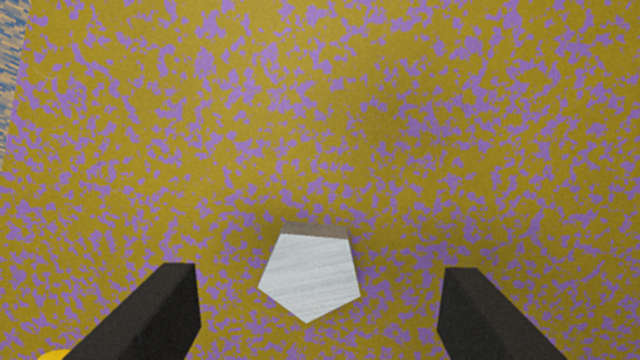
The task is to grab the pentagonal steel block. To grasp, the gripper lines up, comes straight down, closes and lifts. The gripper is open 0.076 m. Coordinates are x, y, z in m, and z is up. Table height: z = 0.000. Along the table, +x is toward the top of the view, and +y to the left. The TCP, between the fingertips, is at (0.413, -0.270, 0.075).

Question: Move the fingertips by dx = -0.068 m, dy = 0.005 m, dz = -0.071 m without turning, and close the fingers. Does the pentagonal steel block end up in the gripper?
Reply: No.

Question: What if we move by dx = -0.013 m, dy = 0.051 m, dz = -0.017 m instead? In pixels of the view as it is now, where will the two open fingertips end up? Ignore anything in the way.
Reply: (84, 297) and (284, 300)

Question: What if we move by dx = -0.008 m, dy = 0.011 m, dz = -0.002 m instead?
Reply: (171, 312) and (403, 316)

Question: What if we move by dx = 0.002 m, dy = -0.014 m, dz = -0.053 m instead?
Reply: (270, 223) and (428, 226)

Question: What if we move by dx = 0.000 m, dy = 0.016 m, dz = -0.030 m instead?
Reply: (189, 249) and (374, 252)
